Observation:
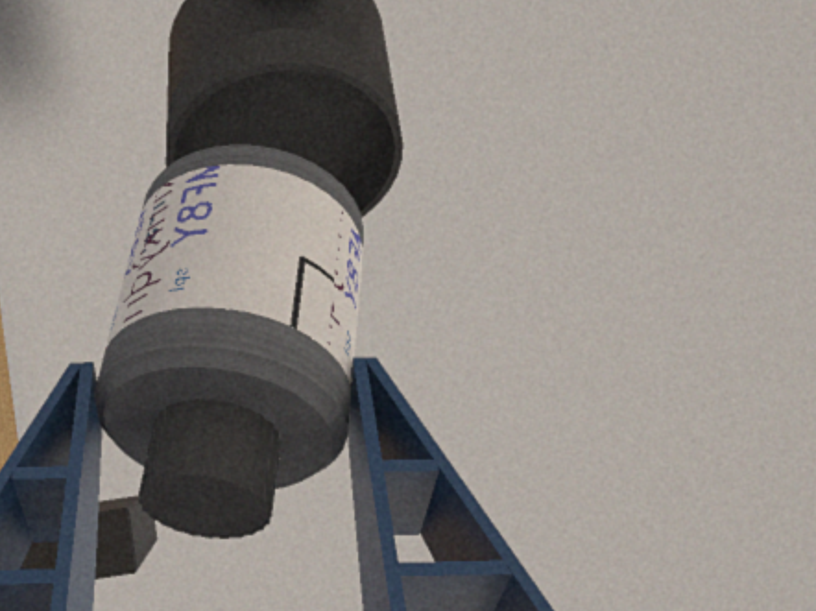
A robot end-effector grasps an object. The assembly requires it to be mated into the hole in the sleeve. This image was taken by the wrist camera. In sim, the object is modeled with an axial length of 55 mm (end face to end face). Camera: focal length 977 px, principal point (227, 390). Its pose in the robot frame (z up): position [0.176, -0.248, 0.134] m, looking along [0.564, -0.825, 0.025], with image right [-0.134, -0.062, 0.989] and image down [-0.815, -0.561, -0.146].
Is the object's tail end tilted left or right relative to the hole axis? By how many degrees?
left, 9°
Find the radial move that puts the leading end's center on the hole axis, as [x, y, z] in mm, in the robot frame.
[-0.7, 0.0, 5.9]
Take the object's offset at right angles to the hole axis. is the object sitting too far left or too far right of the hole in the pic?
too far left
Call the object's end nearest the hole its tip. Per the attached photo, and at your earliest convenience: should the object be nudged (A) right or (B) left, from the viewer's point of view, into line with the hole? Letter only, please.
A
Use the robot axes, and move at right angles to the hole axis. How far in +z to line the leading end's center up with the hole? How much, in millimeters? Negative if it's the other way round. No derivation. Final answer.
5.9
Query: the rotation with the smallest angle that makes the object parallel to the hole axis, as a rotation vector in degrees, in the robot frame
[0, 9, 1]
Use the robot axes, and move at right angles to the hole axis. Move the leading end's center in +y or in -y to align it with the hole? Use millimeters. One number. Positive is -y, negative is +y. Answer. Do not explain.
0.0
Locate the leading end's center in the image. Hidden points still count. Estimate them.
(253, 222)
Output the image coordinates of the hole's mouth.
(283, 162)
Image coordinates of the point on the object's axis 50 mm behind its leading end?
(209, 477)
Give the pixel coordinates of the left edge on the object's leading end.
(157, 218)
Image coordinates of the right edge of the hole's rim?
(394, 154)
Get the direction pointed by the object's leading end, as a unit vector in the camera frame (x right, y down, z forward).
[0.14, -0.82, 0.56]
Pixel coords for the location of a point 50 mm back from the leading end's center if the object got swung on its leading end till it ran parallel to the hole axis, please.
(264, 480)
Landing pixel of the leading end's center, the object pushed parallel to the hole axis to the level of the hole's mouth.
(250, 164)
